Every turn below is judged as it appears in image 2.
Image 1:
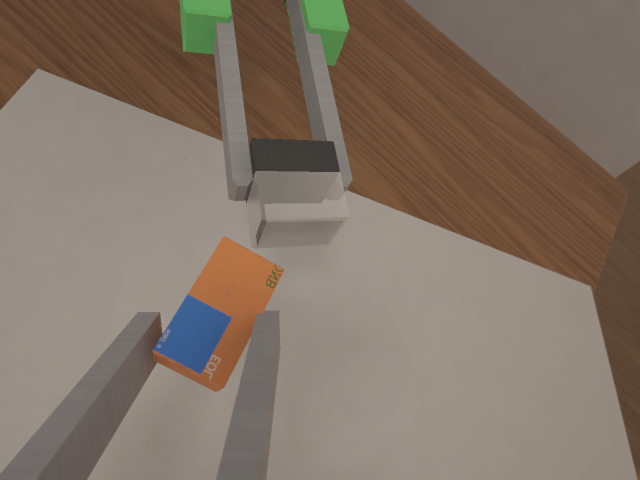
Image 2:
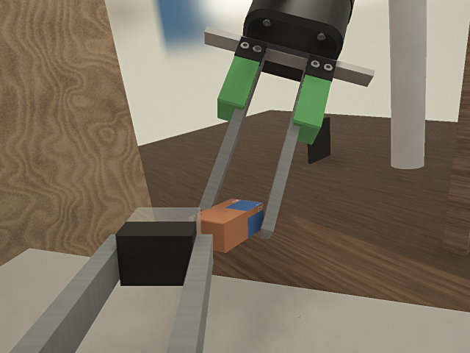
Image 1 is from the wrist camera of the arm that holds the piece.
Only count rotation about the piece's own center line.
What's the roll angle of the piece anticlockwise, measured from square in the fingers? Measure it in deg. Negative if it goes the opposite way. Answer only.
19
